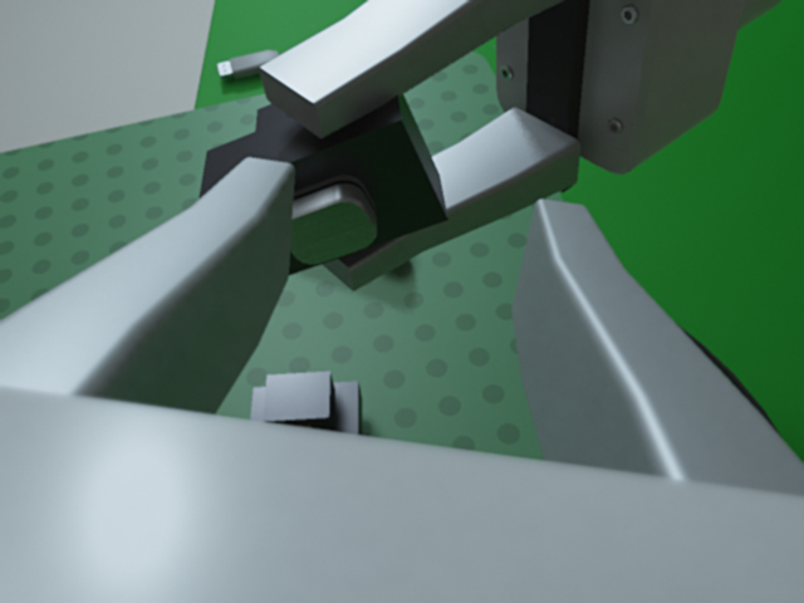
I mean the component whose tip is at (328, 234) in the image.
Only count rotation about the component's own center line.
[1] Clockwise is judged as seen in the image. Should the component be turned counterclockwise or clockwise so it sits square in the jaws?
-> clockwise
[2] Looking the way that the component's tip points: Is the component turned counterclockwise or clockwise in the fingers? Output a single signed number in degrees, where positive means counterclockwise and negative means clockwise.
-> -16
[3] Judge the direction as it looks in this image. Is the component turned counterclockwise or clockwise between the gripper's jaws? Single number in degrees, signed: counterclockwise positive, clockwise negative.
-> +16
